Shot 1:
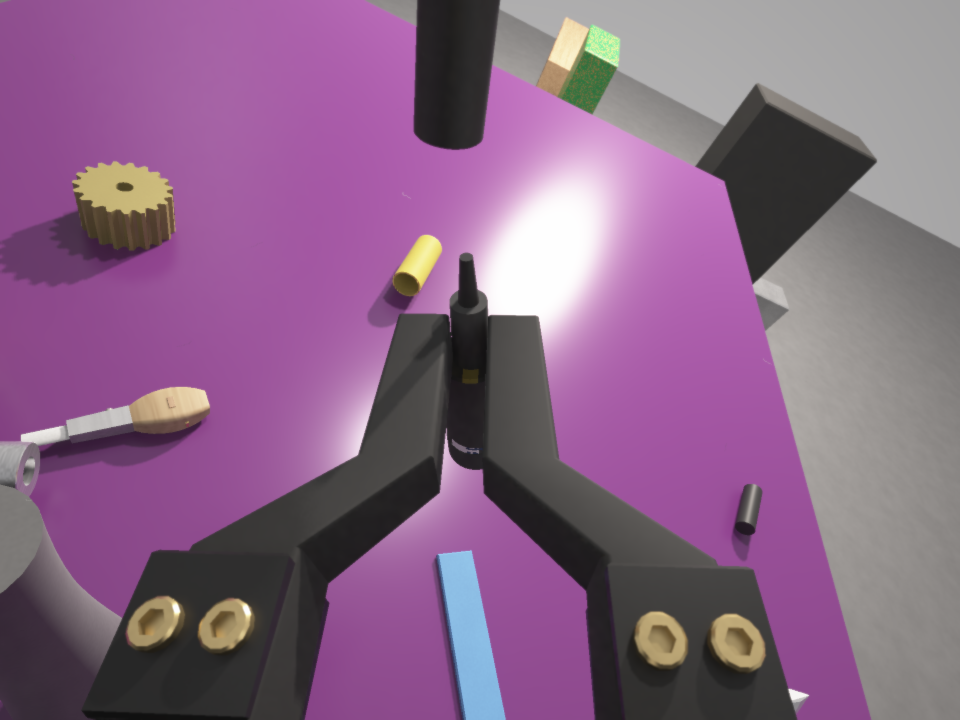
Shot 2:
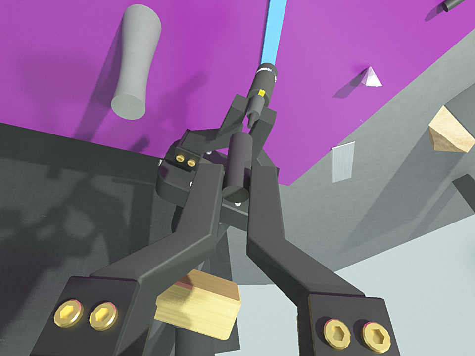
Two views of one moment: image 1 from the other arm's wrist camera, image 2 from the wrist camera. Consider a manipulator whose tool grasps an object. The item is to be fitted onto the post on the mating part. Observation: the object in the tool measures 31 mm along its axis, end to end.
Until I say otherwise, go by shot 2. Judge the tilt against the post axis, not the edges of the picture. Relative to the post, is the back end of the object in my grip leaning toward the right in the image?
Yes
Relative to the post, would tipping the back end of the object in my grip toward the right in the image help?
No
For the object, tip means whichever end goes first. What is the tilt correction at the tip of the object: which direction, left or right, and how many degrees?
Right, 8°
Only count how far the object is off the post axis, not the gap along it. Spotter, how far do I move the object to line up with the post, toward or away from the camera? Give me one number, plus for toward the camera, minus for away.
-5.6 mm
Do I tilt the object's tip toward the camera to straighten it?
Yes.
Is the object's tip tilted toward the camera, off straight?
No.
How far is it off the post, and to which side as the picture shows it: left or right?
1.6 mm to the left
